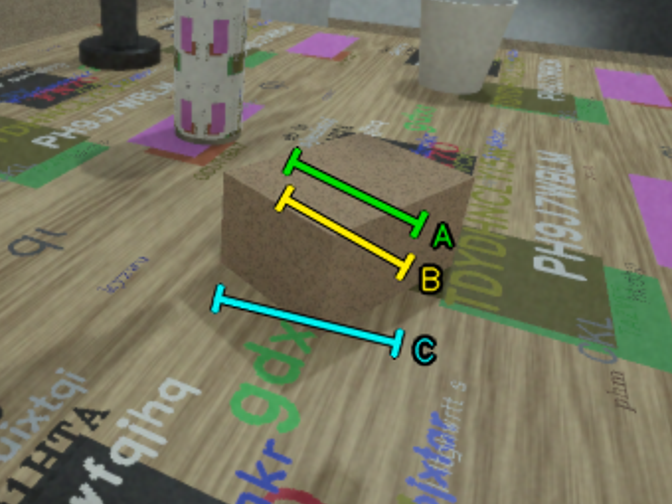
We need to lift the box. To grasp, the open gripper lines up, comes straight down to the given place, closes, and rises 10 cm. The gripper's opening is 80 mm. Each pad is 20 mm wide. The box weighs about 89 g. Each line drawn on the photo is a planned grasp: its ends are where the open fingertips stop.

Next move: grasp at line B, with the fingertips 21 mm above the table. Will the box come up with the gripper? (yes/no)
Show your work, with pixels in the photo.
Open fingertips: (284, 198) and (405, 266)
Way in: clear.
The fingers overlap it by 30 mm from their tips.
Width at the pads: 70 mm
Once gripped, the pads press on it head-on.
Weight: about 89 g
Center of mass: (343, 220), 2 mm horizontally from the middle of where it's gripped
The pads can hold that.
Answer: yes
